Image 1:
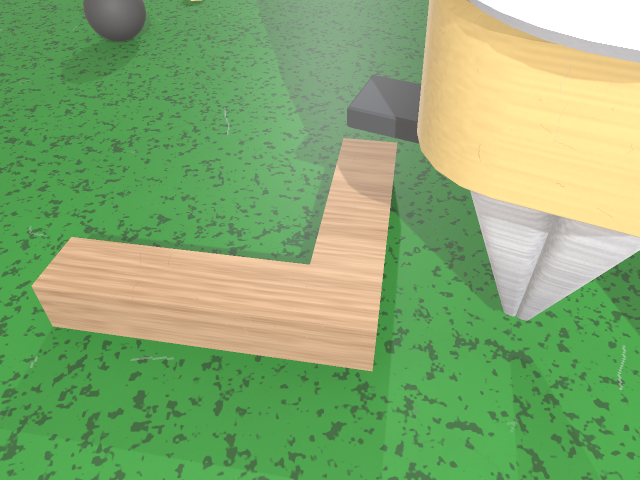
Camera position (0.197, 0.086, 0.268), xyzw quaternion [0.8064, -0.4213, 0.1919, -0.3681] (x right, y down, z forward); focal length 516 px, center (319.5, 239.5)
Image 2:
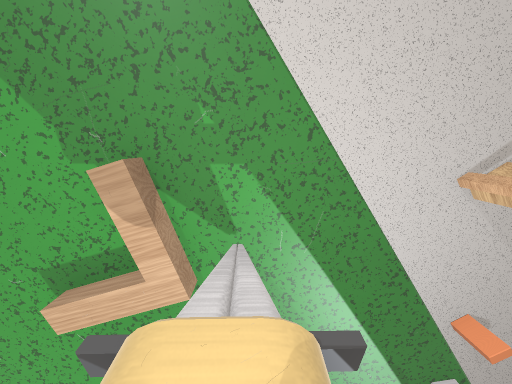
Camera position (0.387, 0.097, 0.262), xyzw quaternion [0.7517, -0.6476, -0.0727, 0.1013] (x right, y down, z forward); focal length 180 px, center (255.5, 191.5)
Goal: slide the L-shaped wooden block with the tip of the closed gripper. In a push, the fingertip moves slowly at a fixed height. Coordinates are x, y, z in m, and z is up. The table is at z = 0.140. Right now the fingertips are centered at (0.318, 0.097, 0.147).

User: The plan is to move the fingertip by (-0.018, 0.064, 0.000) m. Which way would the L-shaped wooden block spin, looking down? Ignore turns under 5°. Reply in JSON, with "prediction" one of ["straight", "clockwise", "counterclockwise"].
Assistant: {"prediction": "straight"}
